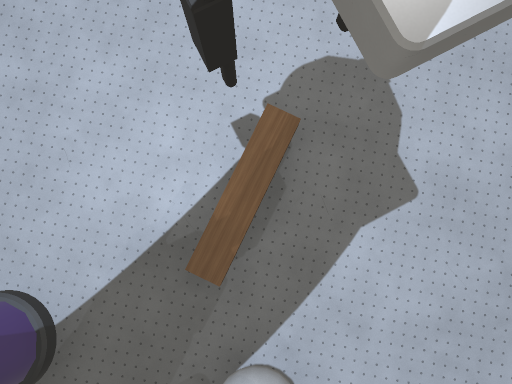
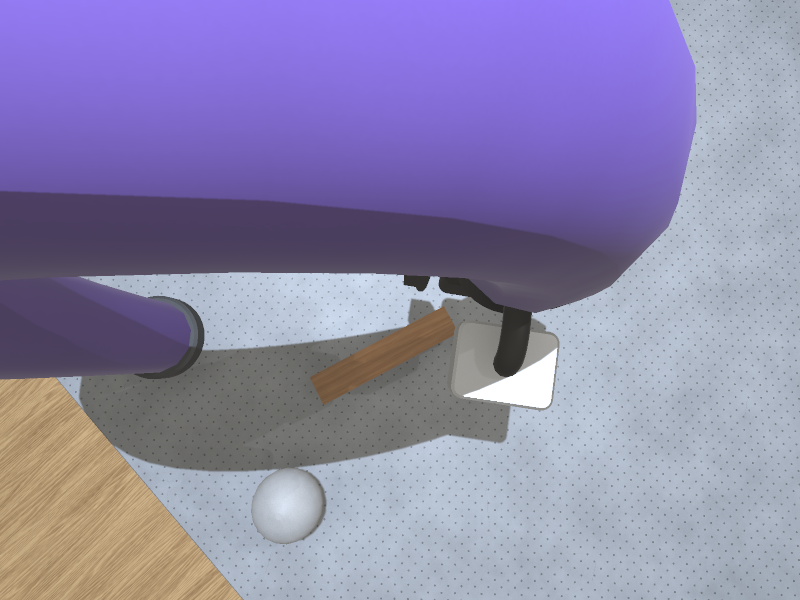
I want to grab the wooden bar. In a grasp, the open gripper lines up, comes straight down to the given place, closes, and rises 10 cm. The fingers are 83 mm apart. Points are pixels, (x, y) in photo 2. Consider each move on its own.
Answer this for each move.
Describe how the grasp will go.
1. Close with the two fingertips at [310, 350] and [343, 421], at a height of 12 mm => It's held firmly, and lifts cleanly.
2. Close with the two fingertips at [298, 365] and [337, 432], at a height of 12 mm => A finger catches its edge, and pushes it aside.
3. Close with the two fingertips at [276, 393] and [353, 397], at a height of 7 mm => A finger catches its edge, and pushes it aside.
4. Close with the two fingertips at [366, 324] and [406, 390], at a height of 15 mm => It's held firmly, and lifts cleanly.
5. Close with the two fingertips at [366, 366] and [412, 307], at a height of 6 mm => A finger hits the wooden bar on the way in.
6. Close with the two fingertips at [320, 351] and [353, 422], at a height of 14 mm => It's held firmly, and lifts cleanly.
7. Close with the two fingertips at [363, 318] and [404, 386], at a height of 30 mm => The fingers miss it, and close on air.
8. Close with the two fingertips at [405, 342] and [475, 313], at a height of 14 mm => A finger hits the wooden bar on the way in.
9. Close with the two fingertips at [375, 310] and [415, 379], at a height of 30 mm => The fingers miss it, and close on air.
